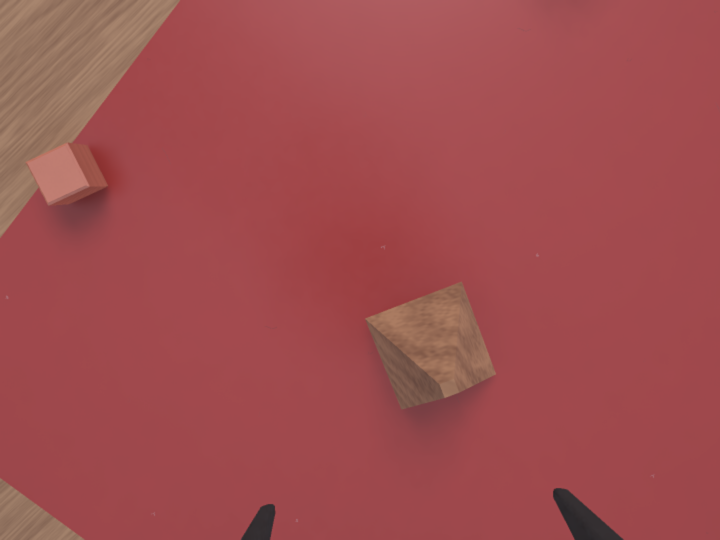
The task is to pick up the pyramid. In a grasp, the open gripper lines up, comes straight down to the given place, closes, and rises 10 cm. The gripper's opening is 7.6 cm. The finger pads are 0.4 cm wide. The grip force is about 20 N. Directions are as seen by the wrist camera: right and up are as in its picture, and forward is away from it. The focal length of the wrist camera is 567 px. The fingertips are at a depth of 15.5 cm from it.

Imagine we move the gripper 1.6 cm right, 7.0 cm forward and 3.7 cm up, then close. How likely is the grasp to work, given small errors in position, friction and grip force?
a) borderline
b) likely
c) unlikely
c
